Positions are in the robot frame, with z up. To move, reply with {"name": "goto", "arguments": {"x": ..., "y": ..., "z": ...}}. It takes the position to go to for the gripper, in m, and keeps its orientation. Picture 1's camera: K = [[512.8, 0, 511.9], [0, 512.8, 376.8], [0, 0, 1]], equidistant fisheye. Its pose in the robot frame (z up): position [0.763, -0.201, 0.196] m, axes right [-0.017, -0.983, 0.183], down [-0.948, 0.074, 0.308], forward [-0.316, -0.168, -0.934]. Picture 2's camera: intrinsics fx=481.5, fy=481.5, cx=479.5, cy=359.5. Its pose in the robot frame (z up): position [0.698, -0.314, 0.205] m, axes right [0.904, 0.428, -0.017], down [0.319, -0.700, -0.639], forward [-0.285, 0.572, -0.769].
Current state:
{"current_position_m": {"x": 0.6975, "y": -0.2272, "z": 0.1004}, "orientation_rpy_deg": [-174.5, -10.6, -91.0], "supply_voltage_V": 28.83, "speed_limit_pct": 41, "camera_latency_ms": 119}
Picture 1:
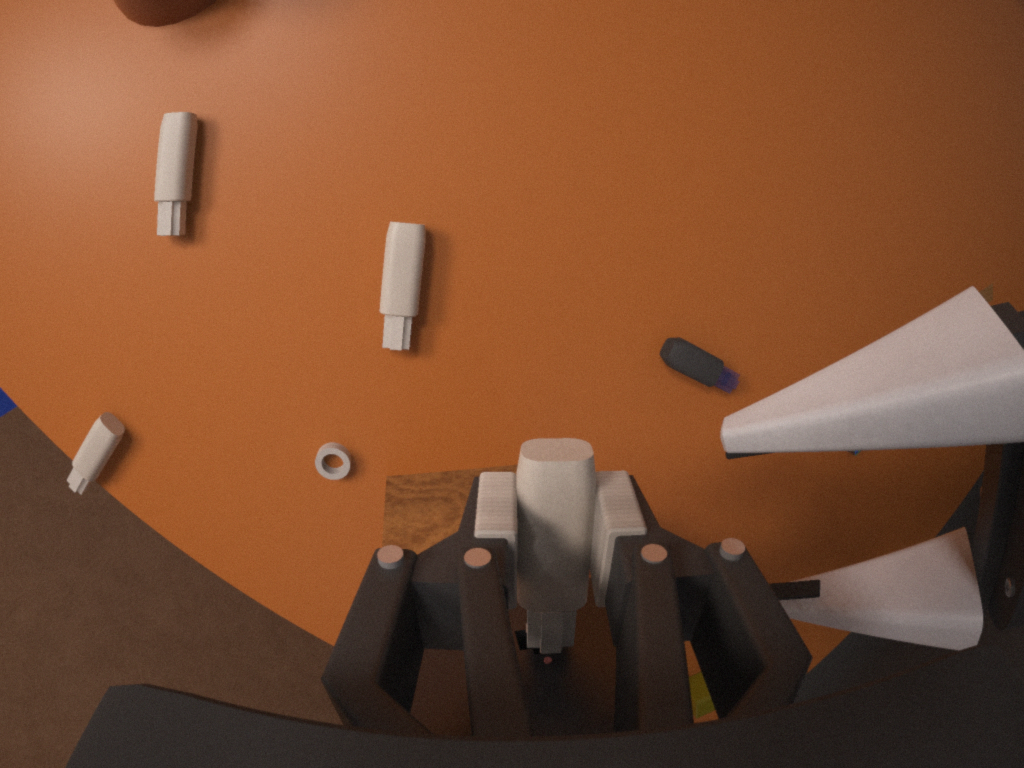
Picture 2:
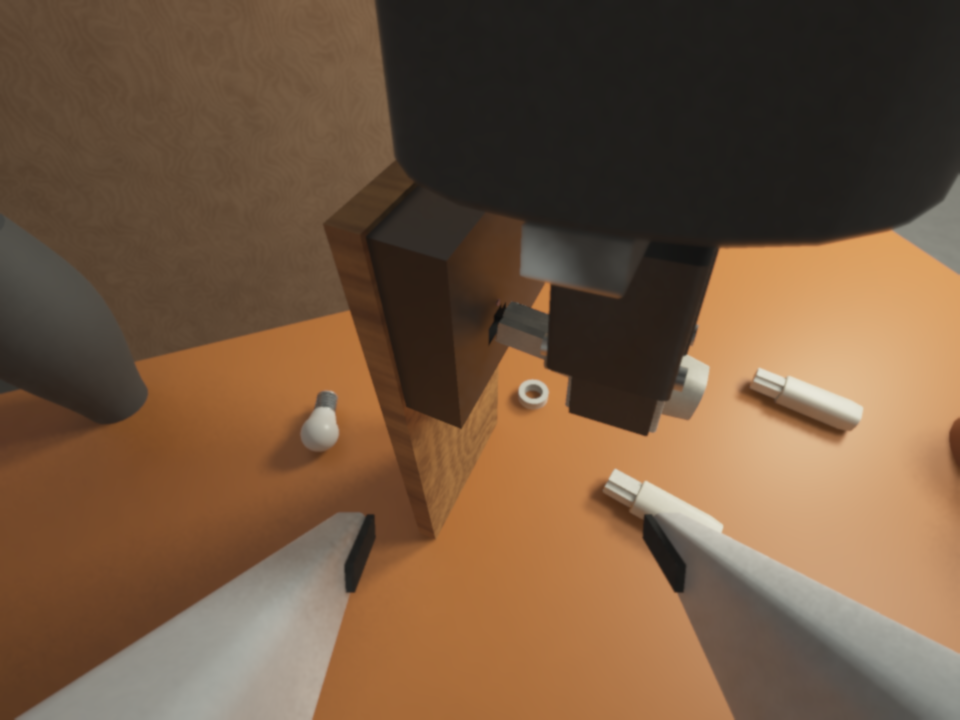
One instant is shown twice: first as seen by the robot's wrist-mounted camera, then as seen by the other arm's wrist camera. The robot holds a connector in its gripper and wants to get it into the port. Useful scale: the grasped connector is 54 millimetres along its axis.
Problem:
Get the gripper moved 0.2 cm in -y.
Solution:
{"name": "goto", "arguments": {"x": 0.6975, "y": -0.2292, "z": 0.1004}}
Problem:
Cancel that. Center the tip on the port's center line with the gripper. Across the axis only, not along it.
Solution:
{"name": "goto", "arguments": {"x": 0.6975, "y": -0.2256, "z": 0.0965}}
